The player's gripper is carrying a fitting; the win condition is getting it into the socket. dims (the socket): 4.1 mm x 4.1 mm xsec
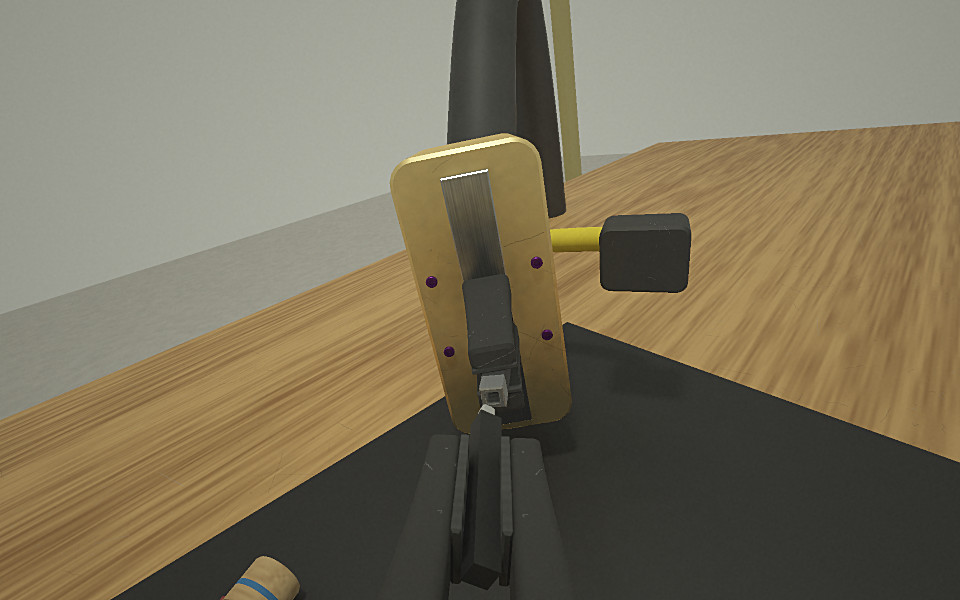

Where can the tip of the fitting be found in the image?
(486, 408)

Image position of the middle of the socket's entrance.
(492, 398)

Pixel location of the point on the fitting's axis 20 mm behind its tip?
(484, 462)

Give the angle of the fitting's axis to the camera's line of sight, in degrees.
37

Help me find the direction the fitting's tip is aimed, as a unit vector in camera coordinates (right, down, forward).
[0.04, -0.39, 0.92]

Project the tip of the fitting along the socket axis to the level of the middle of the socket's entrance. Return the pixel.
(489, 390)

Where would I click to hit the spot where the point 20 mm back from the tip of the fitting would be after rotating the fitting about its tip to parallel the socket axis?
(476, 463)

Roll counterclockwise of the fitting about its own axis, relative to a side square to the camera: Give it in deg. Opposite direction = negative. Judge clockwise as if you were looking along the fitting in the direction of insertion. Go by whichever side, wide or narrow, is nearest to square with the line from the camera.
-26

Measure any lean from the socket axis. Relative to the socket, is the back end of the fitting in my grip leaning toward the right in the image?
Yes

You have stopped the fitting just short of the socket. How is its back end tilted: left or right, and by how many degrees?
Right, 5°

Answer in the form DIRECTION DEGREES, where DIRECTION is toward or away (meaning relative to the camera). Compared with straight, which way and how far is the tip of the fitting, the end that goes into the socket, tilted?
away 2

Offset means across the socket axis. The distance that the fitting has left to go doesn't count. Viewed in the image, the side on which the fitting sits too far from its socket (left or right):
Left

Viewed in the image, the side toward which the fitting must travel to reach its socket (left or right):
Right

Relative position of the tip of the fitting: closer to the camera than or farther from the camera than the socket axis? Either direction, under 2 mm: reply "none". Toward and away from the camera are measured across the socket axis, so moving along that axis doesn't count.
Closer

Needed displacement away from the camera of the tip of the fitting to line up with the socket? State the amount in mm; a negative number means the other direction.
2.4

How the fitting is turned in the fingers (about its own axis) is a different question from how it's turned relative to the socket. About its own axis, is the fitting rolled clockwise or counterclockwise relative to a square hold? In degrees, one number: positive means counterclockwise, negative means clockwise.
-26

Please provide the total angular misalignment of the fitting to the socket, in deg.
6
